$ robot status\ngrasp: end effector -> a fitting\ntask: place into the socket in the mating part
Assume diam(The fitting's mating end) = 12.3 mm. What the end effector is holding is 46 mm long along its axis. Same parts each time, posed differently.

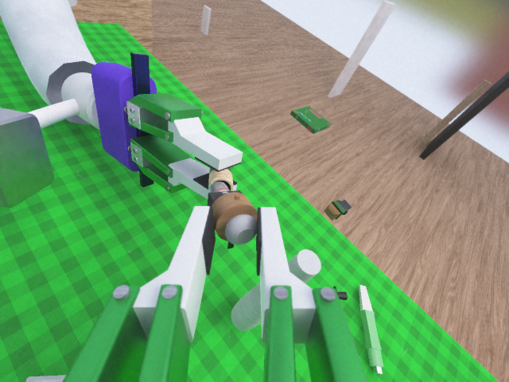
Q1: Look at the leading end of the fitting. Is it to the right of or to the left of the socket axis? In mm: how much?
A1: left, 2 mm

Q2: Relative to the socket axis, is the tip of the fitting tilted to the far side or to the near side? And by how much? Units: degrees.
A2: far side, 2°
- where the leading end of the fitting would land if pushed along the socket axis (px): [217, 188]
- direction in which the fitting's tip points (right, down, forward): [-0.42, -0.50, 0.76]

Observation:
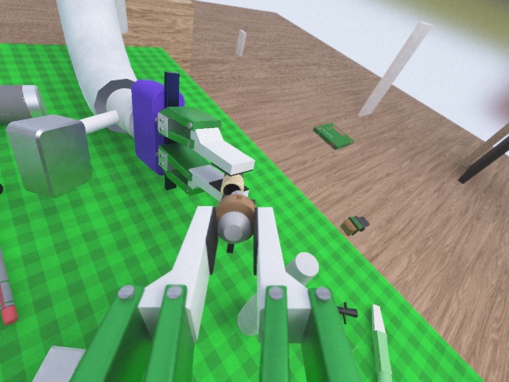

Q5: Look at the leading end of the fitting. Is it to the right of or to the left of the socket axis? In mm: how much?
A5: right, 5 mm

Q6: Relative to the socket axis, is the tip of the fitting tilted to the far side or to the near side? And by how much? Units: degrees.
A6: far side, 11°
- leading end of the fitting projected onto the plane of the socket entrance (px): [239, 191]
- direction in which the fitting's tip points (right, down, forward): [-0.01, -0.32, 0.95]

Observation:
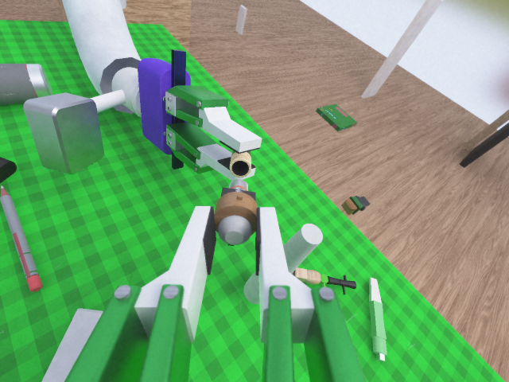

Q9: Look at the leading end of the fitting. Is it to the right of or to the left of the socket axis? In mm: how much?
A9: 0 mm

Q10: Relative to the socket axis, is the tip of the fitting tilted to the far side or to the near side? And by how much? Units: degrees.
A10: 0°
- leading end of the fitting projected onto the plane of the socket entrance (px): [240, 168]
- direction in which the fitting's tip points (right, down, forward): [-0.01, -0.55, 0.83]

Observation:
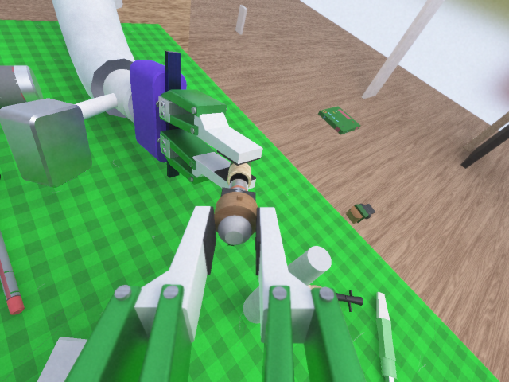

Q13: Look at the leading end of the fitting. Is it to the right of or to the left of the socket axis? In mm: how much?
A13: 0 mm

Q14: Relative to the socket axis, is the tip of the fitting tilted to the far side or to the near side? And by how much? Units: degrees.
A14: 0°
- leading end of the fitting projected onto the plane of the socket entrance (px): [239, 181]
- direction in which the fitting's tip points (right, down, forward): [-0.01, -0.55, 0.83]

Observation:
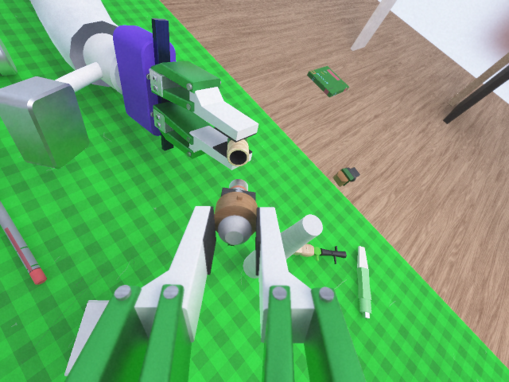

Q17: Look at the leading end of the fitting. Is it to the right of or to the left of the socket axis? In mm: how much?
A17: 0 mm

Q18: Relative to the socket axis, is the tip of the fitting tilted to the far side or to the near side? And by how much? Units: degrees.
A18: far side, 9°
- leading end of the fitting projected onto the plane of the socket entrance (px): [237, 162]
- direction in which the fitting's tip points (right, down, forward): [-0.01, -0.55, 0.83]

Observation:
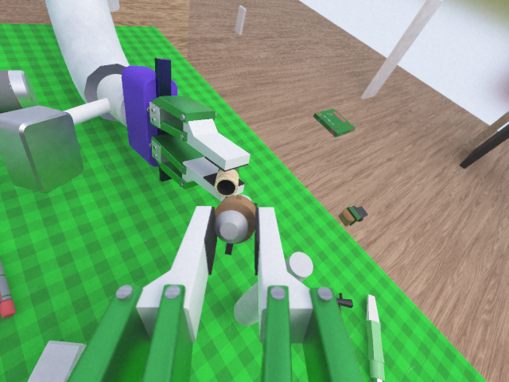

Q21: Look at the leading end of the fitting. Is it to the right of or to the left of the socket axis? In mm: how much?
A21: right, 12 mm

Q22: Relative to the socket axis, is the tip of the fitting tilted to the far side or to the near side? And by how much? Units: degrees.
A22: far side, 19°
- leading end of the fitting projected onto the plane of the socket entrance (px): [243, 196]
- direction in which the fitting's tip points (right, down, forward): [0.09, -0.24, 0.97]

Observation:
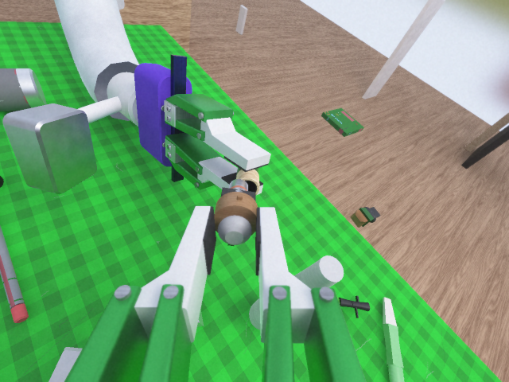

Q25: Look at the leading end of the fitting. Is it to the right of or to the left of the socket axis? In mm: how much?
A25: left, 6 mm

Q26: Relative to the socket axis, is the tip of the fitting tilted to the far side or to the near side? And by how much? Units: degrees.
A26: 0°
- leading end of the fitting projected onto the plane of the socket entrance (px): [238, 185]
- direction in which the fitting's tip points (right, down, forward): [-0.01, -0.55, 0.83]
